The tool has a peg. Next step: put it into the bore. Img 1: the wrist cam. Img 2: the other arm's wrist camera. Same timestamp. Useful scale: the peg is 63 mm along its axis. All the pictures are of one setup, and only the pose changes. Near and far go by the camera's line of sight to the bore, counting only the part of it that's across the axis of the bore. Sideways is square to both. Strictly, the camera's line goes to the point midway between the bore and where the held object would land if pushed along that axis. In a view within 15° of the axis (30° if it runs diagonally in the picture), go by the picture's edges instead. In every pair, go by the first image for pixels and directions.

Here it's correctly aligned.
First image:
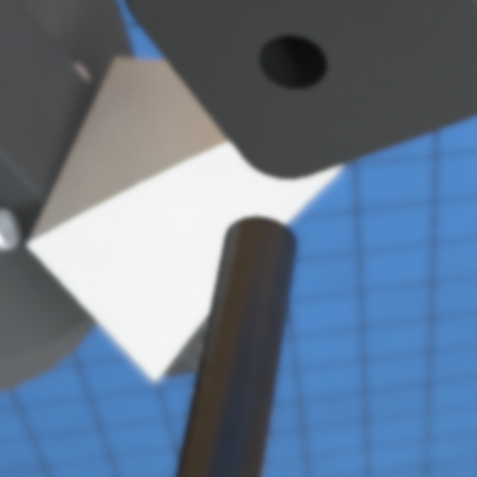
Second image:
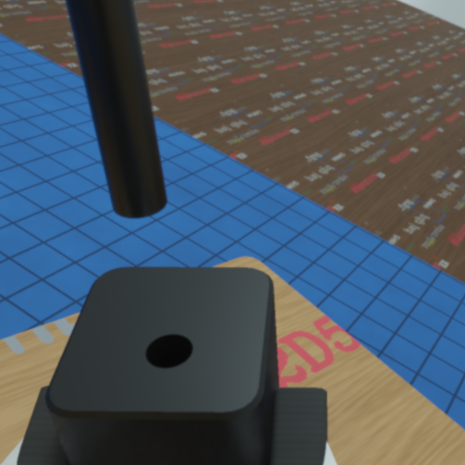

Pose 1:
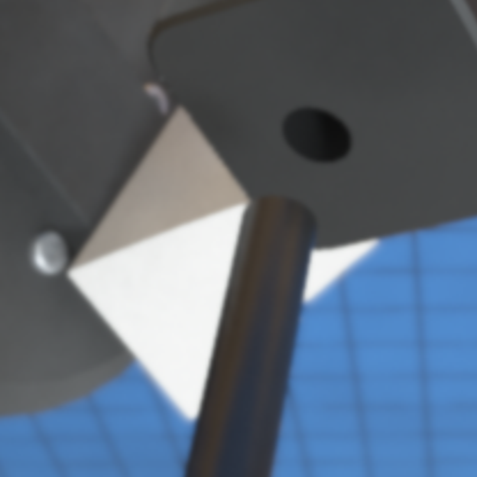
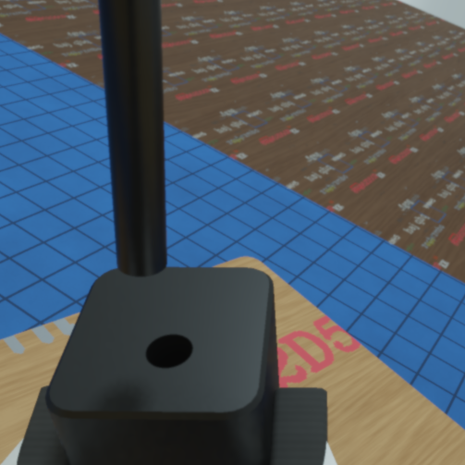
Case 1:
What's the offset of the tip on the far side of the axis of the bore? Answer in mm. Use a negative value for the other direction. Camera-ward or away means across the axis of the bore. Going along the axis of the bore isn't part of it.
-2.9

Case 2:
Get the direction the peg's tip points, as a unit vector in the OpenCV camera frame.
[0.05, -0.75, 0.66]

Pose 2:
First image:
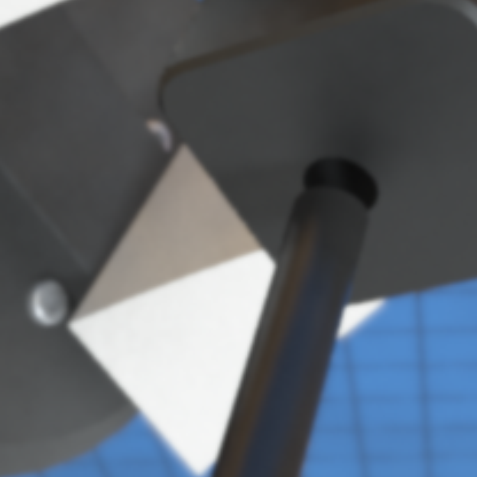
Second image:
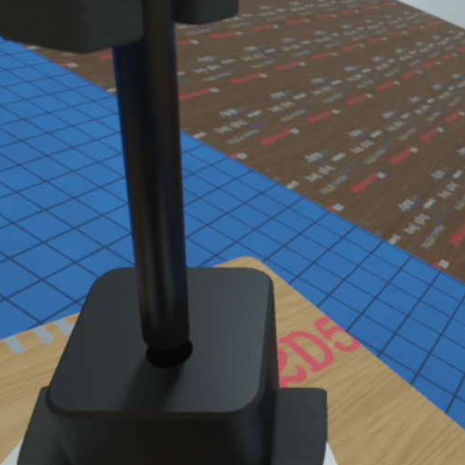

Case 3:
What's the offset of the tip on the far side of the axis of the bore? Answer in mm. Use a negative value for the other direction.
0.0

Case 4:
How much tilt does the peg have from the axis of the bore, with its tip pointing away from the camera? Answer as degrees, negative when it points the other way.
-3.8

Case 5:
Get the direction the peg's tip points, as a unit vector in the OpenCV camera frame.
[0.14, -0.76, 0.63]

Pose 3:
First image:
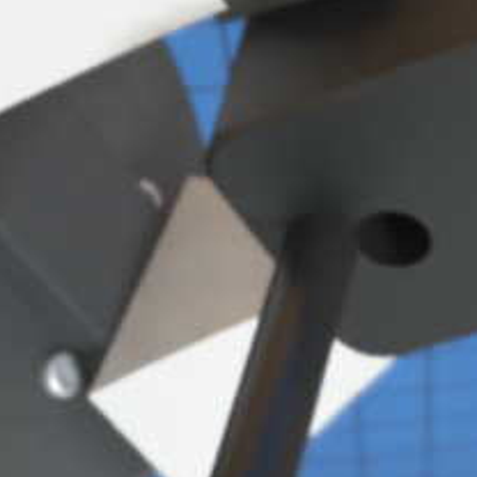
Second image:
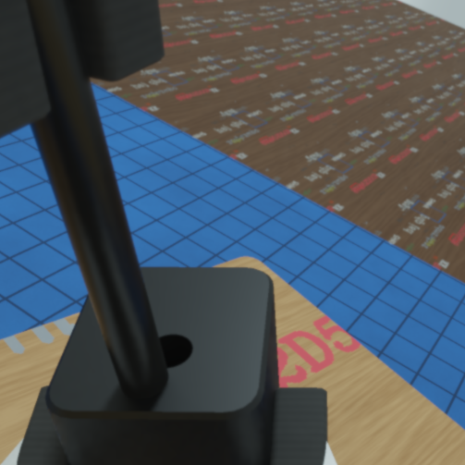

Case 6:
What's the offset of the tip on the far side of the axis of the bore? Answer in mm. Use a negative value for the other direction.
+1.7

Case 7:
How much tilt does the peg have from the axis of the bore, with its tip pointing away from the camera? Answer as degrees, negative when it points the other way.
-0.8

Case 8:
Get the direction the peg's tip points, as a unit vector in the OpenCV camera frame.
[0.12, -0.71, 0.69]

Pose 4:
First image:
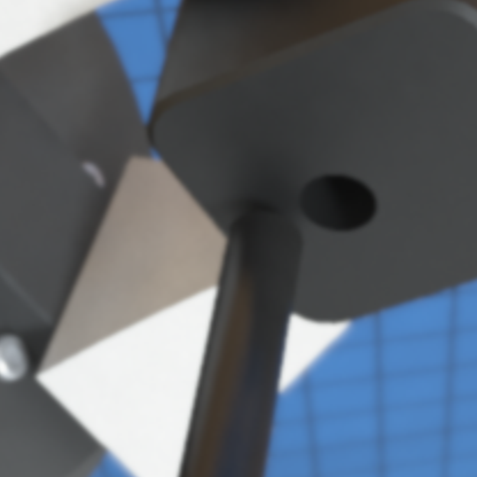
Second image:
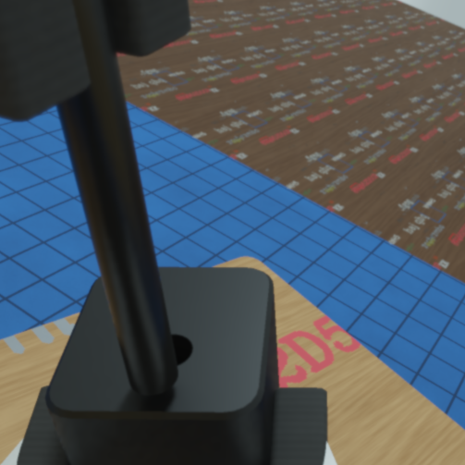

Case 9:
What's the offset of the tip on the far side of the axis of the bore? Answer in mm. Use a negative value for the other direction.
+3.7

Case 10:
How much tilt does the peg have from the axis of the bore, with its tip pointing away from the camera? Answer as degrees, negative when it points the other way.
-0.4

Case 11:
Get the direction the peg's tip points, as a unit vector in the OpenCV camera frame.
[0.03, -0.72, 0.70]
